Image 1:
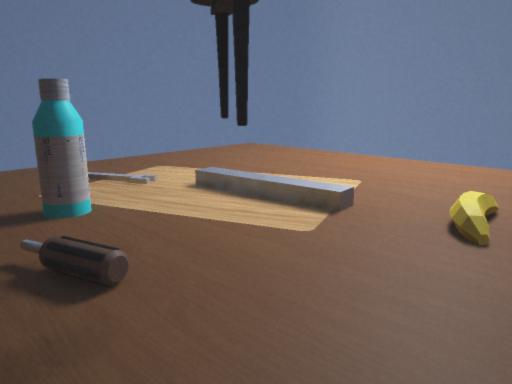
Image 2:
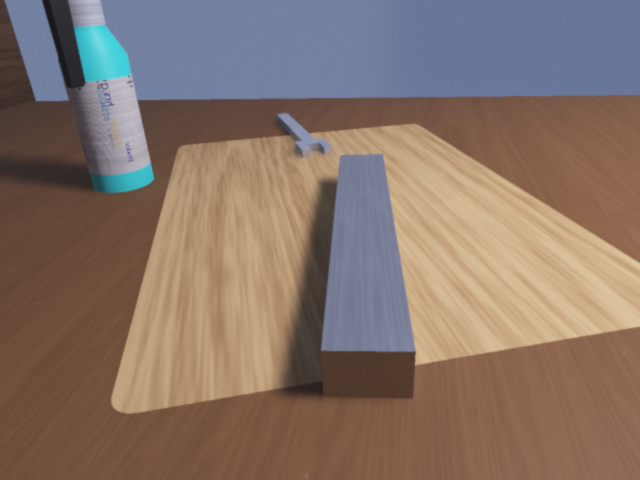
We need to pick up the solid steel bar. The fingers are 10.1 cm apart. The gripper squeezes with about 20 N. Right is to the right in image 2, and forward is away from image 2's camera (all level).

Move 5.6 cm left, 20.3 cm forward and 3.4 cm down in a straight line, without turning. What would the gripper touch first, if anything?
The bottle
